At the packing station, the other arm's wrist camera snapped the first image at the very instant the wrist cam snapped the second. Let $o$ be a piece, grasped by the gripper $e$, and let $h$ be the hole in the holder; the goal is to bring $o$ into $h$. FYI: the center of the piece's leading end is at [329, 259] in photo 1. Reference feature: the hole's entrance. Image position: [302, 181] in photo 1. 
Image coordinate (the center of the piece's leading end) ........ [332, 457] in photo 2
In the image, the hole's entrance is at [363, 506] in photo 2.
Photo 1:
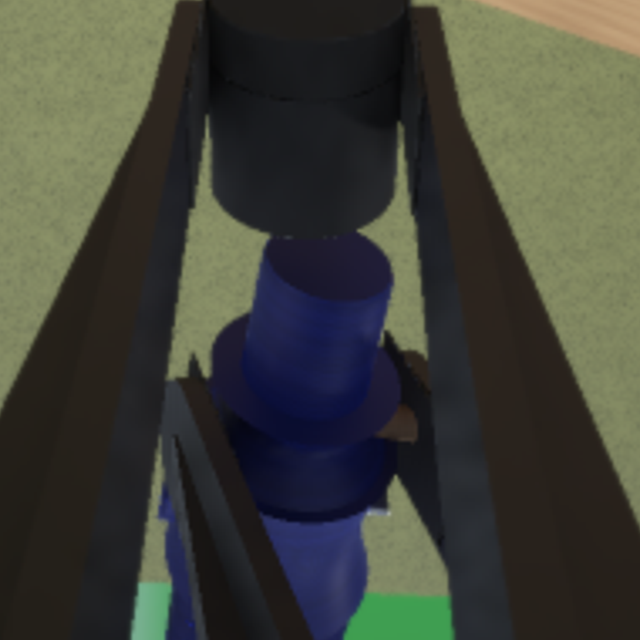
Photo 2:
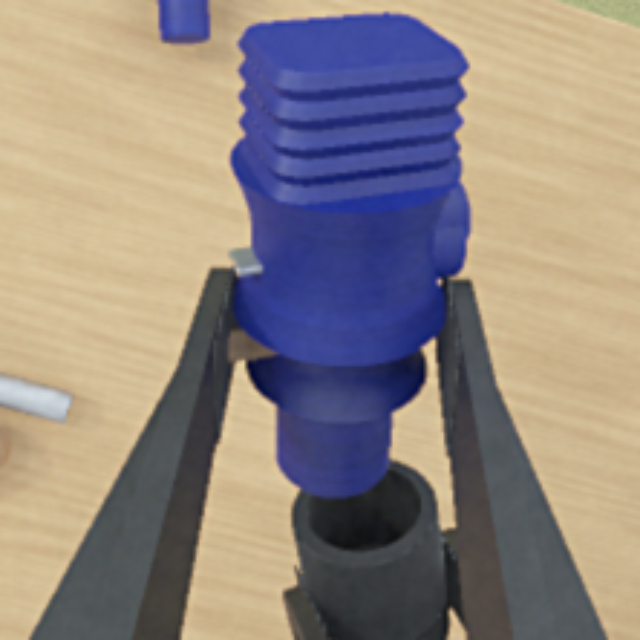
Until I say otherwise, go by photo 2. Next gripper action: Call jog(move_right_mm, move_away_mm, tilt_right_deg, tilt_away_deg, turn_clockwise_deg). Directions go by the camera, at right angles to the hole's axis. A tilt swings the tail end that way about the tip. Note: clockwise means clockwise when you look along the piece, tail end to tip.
jog(3.8, 1.2, -9, 2, 0)
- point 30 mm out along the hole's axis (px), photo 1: [298, 351]
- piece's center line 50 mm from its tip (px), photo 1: [271, 529]
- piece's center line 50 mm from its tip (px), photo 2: [344, 186]
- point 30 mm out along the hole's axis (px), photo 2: [341, 366]
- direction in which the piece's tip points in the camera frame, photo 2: [-0.02, 0.88, 0.47]
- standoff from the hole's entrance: 13.0 mm
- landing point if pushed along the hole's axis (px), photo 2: [342, 515]
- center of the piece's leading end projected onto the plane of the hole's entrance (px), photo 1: [331, 183]
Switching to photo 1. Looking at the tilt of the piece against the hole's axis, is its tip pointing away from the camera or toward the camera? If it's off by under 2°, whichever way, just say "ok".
away
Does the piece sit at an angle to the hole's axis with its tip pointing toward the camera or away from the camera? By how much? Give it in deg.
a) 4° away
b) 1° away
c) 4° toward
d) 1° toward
a
